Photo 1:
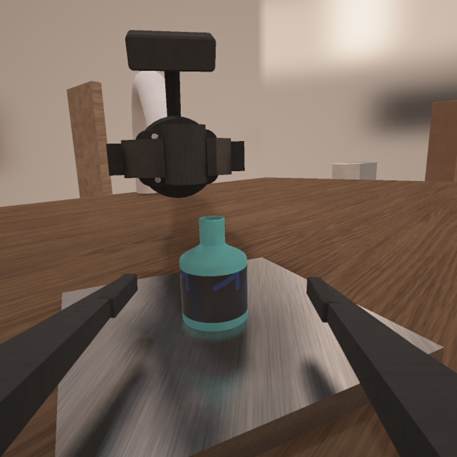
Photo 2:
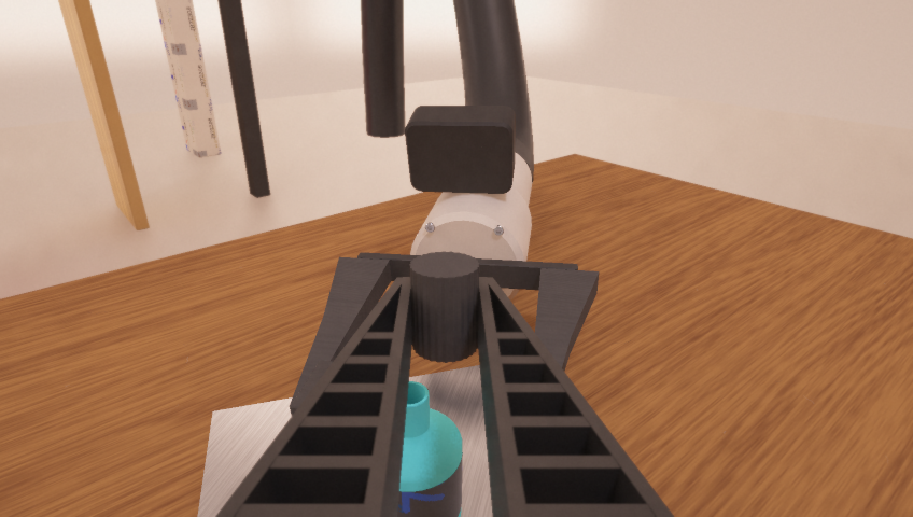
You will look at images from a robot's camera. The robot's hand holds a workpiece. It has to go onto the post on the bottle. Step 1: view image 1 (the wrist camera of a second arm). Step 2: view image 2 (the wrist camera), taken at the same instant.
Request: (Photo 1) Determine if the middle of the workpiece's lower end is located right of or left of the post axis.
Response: left
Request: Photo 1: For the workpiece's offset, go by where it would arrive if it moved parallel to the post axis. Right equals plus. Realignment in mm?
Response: 10.3 mm
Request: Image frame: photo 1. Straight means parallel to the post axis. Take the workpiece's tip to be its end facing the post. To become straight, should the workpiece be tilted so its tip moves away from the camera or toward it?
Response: It should be tilted so its tip moves toward the camera.
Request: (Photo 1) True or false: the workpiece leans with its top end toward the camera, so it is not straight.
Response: True
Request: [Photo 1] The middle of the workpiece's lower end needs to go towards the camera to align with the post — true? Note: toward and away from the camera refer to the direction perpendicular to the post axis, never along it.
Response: no
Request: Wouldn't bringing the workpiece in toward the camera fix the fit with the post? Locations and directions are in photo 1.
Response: No
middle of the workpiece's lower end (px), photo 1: (186, 182)
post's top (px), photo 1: (211, 218)
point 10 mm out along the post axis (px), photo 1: (210, 196)
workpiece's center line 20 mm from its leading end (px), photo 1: (184, 134)
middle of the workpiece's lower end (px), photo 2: (445, 344)
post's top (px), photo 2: (409, 393)
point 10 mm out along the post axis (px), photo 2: (408, 364)
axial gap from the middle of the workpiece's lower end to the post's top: 16.5 mm
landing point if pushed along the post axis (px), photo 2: (445, 393)
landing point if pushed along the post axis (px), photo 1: (188, 219)
